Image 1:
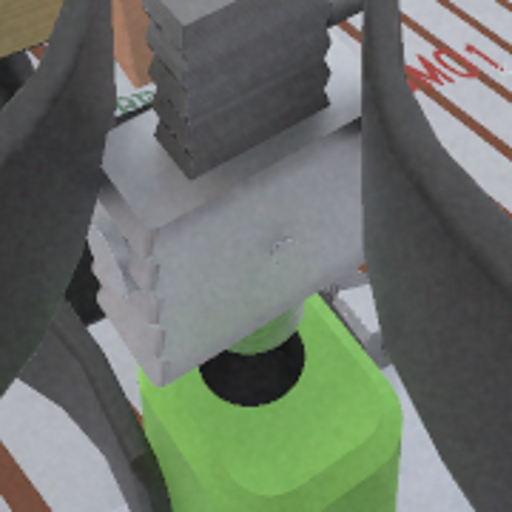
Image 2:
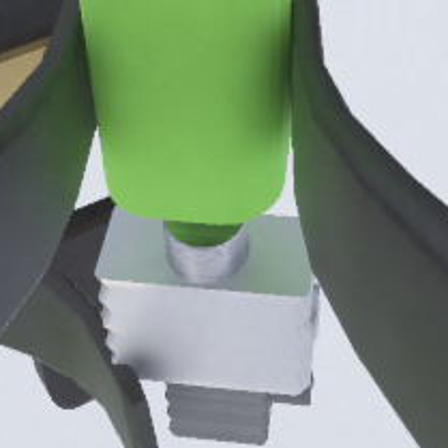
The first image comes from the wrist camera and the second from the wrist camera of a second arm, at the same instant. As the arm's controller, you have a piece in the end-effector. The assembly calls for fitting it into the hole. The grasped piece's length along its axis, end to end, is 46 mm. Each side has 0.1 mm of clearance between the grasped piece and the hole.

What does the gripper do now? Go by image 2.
It's lined up and straight, so slide it straight in.
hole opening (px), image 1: [251, 356]
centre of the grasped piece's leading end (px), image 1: [250, 306]
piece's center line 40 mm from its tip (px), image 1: [239, 25]
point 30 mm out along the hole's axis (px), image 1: [244, 171]
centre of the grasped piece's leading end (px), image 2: [205, 213]
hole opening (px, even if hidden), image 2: [201, 165]
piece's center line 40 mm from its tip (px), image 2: [219, 397]
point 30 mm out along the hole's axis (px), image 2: [212, 317]
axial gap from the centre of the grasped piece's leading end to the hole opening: 8.8 mm
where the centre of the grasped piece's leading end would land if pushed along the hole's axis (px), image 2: [201, 165]
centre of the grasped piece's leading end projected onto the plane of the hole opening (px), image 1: [252, 356]
